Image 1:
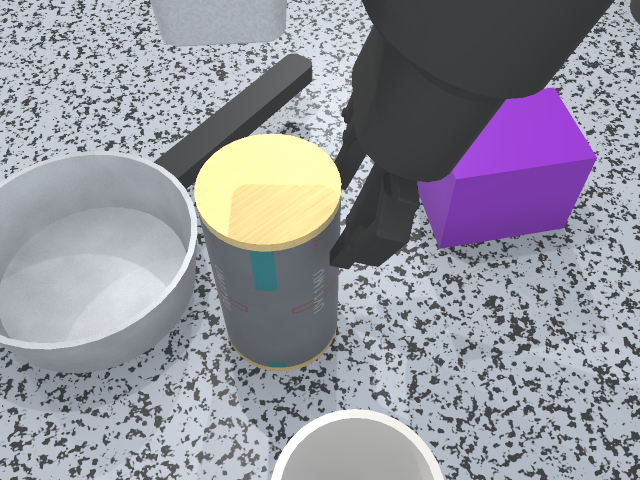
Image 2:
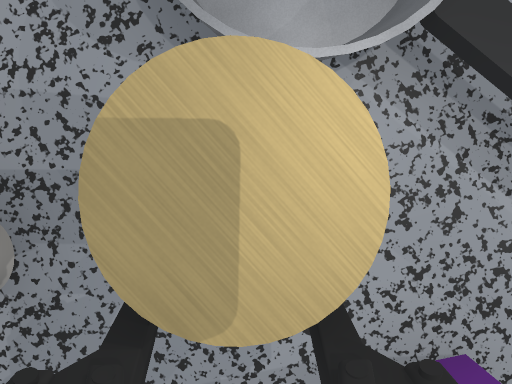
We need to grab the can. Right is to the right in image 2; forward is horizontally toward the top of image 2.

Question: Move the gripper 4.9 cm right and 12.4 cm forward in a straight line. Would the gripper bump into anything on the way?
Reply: Yes.
